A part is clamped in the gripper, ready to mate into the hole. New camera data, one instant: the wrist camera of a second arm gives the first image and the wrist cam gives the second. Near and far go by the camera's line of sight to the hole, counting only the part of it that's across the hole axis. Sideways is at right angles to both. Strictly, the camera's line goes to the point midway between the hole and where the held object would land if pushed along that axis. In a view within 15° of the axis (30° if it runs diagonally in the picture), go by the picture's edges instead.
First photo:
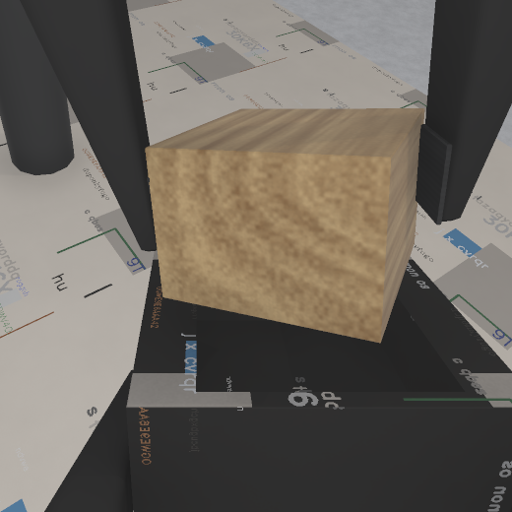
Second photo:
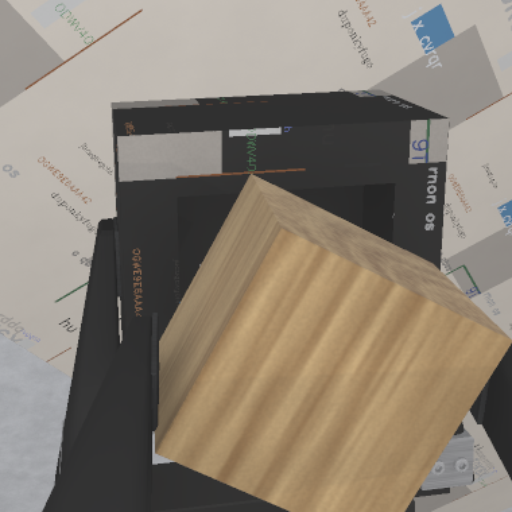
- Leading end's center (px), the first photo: (296, 269)
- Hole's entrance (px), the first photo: (303, 316)
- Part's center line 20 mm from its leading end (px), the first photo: (295, 198)
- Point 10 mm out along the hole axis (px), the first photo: (307, 284)
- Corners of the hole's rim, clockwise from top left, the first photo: (196, 266), (375, 266), (465, 391), (196, 391)
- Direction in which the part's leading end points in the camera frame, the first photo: [0.08, 0.93, 0.35]
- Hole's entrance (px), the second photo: (287, 293)
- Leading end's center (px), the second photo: (292, 307)
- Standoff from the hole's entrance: 13.1 mm
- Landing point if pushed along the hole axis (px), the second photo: (278, 284)
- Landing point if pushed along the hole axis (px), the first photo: (293, 311)
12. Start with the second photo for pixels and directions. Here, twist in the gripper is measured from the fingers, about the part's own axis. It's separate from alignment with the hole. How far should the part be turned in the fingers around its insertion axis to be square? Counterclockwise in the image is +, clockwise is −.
28°
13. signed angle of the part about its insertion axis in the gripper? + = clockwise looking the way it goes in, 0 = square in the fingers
+28°
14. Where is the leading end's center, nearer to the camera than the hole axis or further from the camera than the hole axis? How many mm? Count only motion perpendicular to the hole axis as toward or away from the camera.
3.6 mm nearer
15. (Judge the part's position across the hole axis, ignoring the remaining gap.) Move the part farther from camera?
Yes
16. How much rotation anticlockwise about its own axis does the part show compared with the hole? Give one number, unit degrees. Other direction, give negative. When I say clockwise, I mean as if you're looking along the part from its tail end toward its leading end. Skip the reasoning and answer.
-29
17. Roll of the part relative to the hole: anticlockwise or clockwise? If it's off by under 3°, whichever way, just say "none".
Clockwise
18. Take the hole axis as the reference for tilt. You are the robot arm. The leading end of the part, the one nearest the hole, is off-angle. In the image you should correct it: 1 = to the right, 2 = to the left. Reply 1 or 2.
2
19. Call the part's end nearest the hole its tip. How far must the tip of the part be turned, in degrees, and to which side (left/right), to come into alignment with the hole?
3 degrees, left
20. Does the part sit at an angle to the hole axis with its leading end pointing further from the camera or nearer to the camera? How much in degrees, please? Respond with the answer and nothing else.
4° further
